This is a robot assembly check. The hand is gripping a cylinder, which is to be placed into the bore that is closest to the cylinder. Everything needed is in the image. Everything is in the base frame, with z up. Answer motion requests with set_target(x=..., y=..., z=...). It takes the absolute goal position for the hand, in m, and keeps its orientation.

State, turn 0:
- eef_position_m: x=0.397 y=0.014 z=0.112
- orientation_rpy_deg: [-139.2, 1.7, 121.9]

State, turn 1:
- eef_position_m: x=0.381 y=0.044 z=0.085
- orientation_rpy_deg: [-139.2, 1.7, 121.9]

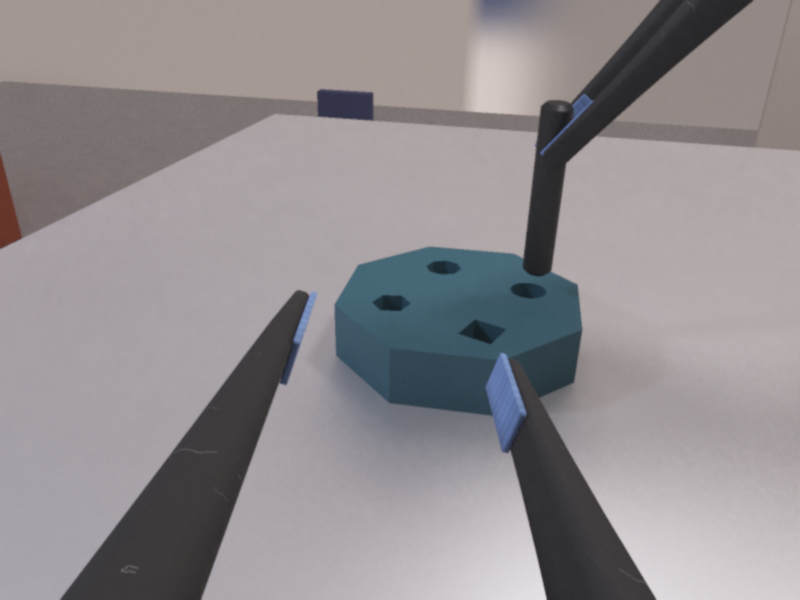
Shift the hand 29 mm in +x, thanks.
set_target(x=0.410, y=0.044, z=0.085)

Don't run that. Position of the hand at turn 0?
x=0.397 y=0.014 z=0.112

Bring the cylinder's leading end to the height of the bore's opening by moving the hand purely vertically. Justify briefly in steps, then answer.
Now at x=0.381 y=0.044 z=0.085
Move by x=0.000 y=0.000 z=-0.010
x: 0.381 + 0.000 = 0.381
y: 0.044 + 0.000 = 0.044
z: 0.085 - 0.010 = 0.075
Final answer: set_target(x=0.381, y=0.044, z=0.075)
